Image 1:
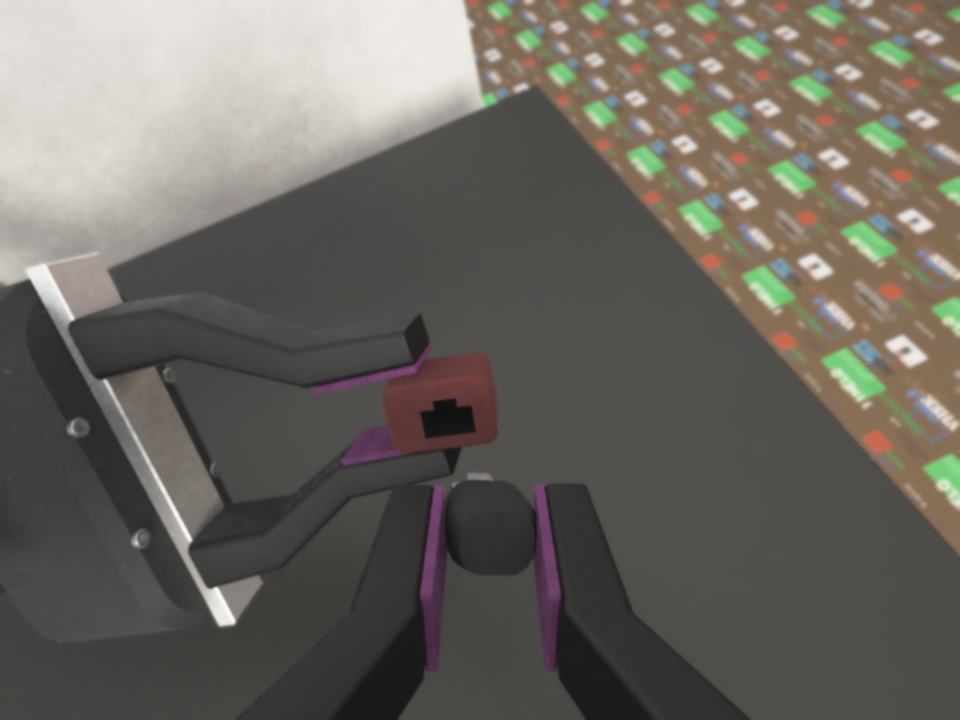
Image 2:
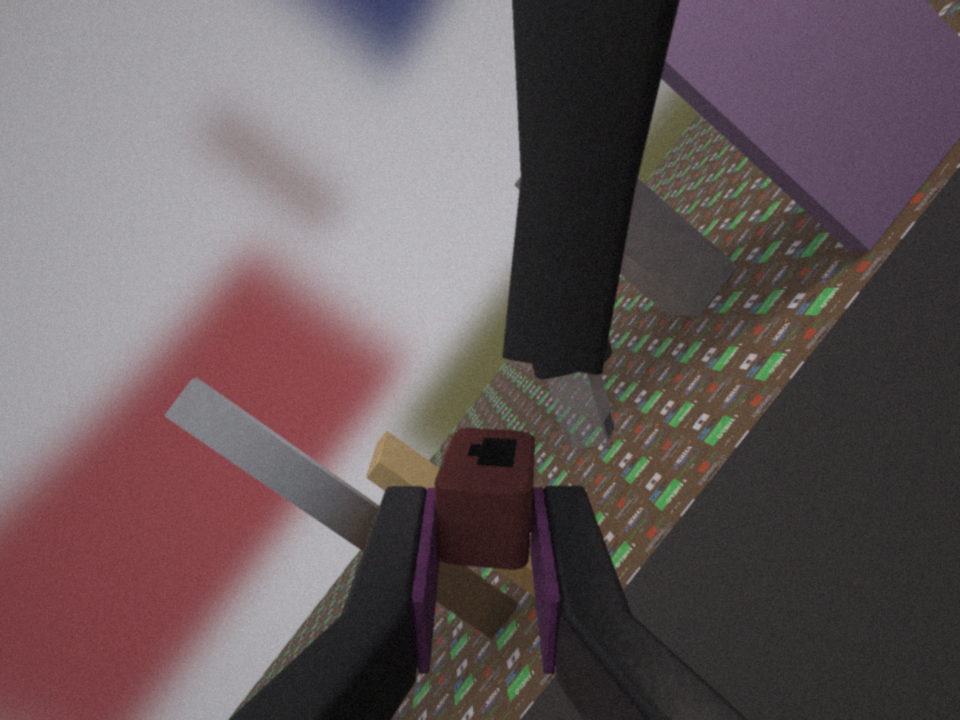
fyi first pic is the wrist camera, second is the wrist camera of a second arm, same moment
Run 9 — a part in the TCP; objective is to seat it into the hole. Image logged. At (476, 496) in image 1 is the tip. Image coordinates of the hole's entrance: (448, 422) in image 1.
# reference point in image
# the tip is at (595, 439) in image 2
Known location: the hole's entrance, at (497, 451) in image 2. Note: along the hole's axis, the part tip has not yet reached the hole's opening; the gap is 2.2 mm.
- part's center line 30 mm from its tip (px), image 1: (493, 535)
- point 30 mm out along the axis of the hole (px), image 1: (435, 496)
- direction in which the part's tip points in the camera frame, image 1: [-0.10, 0.00, 0.99]
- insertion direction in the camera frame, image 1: [0.03, -0.34, 0.94]
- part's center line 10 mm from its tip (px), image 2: (582, 391)
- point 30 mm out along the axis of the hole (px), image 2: (500, 301)
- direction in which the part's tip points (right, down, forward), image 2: [0.29, 0.95, 0.08]
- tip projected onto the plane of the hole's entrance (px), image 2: (594, 449)
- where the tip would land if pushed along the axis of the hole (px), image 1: (477, 491)
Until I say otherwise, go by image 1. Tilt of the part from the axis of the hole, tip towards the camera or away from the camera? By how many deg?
away, 21 degrees
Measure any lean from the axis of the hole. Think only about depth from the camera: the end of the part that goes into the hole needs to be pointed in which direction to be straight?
Toward the camera
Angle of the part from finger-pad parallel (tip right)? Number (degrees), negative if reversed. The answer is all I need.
-7
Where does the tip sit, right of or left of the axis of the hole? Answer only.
right
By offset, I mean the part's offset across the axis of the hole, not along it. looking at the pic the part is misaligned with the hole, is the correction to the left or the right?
to the left
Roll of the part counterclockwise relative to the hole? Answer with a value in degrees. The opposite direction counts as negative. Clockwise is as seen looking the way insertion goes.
-13
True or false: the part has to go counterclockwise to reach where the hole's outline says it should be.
True.
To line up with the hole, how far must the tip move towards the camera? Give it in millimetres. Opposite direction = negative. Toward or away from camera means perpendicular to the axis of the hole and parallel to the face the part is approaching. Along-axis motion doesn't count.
17.6
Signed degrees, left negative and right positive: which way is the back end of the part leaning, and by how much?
+6°
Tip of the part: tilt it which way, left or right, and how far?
6° to the right
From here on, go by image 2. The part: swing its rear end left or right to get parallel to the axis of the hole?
right
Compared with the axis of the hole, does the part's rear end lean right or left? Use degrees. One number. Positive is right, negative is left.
-19
